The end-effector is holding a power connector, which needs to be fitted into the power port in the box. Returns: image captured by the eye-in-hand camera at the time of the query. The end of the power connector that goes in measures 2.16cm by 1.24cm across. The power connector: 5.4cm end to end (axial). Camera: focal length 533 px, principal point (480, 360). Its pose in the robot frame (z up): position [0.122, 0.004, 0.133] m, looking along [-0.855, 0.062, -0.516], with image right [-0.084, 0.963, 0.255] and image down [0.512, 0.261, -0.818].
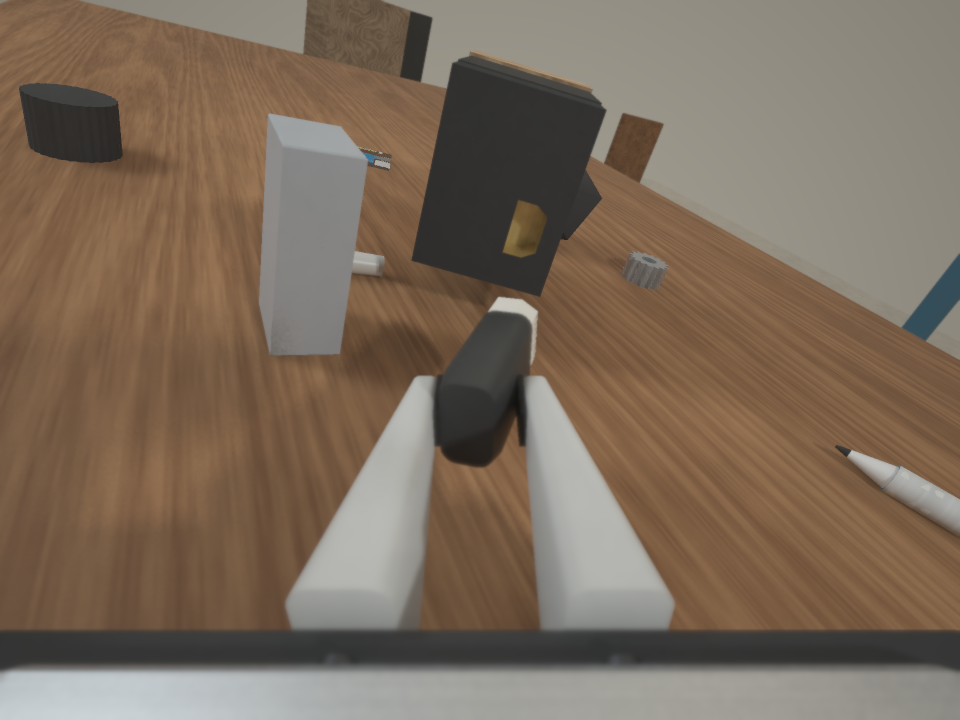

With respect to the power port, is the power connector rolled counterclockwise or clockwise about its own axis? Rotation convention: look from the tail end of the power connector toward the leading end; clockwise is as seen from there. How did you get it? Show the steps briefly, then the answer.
Across its leading end, its midline runs from (497, 328) to (536, 333)
Matched to the power port, that would run from (498, 324) to (535, 338)
So it's rolled about 15° counterclockwise
So: counterclockwise
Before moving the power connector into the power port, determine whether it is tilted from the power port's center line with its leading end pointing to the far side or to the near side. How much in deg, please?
3° to the far side
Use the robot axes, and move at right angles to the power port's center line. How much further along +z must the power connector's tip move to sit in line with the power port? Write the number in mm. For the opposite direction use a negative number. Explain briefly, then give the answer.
Move right ≈ 1.5 mm, along [0.00, 0.97, 0.26]
Move to the far side ≈ -11.2 mm, along [0.00, 0.26, -0.97]
z: 1.5 × 0.26 + -11.2 × -0.97 = 11.3 mm
So: 11.3
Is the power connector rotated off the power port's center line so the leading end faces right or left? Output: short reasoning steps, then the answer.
Leading end at (517, 331)
50 mm back along its center line: (470, 418)
If it were straight, that would be at (511, 431)
The difference has a component of 41.6 px left
At about 4.3 px/mm, that's 41.6 / 4.3 = 9.7 mm
Its tail end leans asin(9.7 / 50) = 11° that way, so its leading end points right
So: right
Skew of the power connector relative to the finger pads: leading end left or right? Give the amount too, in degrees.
16° right
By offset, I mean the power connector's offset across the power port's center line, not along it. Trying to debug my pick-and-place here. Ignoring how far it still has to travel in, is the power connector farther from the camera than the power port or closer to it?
Farther
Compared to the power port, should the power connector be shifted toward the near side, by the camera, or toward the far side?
Toward the near side, 11.2 mm.
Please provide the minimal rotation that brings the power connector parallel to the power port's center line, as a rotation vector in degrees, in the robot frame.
[0, 0, 12]
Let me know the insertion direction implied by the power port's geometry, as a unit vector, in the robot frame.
[-1.00, 0.00, 0.00]
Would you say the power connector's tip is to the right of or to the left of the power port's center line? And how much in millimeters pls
1.5 mm left
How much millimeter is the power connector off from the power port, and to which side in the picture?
1.5 mm to the left
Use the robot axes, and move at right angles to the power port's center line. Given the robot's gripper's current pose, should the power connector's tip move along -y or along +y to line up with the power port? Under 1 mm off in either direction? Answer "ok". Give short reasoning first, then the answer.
Move right ≈ 1.5 mm, along [0.00, 0.97, 0.26]
Move to the far side ≈ -11.2 mm, along [0.00, 0.26, -0.97]
y: 1.5 × 0.97 + -11.2 × 0.26 = -1.5 mm
So: -y
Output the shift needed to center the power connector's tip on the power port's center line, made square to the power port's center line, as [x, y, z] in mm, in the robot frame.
[0.0, -1.4, 11.2]
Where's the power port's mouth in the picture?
(525, 231)
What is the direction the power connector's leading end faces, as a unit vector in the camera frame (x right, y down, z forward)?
[0.28, -0.45, 0.85]
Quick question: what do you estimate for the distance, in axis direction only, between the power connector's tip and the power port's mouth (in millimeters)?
66.1
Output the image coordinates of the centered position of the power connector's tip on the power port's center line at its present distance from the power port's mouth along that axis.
(523, 298)
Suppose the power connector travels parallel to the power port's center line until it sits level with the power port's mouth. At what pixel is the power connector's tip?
(520, 257)
